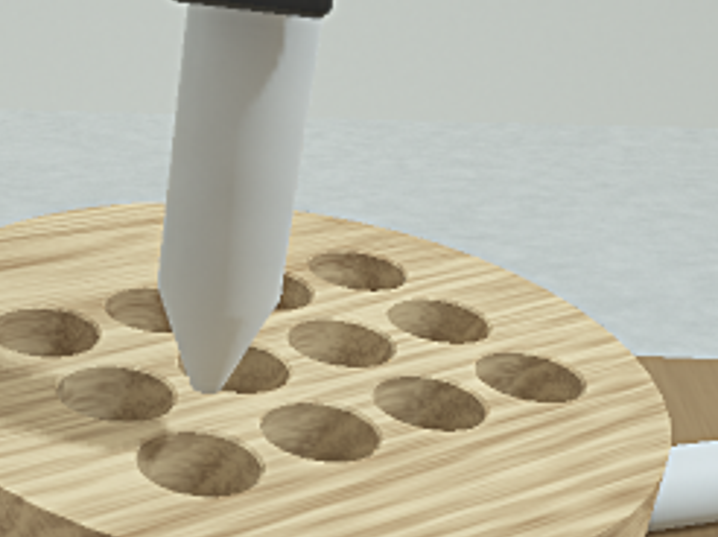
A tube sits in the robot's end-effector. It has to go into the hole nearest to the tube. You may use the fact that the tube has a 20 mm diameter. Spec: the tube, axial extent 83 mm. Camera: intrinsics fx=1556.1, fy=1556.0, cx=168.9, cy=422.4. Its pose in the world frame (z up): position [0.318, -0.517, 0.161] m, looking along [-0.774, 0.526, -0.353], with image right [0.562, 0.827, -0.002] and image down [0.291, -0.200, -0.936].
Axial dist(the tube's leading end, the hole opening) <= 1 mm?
No

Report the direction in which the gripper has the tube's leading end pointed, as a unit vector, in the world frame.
[-0.19, 0.00, -0.98]

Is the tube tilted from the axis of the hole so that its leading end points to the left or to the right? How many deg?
0 degrees

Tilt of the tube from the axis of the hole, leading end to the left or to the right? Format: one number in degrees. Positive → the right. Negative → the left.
0

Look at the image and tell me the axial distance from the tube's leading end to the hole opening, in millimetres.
11.2 mm

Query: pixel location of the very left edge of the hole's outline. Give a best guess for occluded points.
(136, 452)

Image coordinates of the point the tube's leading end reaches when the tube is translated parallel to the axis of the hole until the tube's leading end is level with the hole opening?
(198, 444)

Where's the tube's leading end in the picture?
(205, 386)

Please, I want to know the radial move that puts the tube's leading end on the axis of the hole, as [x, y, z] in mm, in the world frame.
[4.3, -2.9, -0.8]

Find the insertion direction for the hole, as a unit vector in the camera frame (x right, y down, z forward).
[-0.10, 0.86, 0.49]

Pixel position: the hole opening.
(198, 460)

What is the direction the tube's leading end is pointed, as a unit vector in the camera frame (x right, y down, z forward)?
[-0.10, 0.86, 0.49]

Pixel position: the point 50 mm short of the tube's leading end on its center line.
(243, 96)

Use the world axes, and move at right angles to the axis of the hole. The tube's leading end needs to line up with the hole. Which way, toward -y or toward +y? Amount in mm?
-y, 2.9 mm

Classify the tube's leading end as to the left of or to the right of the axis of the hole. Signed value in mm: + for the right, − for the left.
-0.5

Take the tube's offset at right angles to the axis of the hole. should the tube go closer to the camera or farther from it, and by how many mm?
closer to the camera, 5.3 mm

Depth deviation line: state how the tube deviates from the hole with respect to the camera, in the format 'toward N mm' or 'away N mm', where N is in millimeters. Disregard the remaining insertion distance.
away 5.3 mm

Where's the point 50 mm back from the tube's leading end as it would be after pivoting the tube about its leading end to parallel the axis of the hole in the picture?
(243, 96)
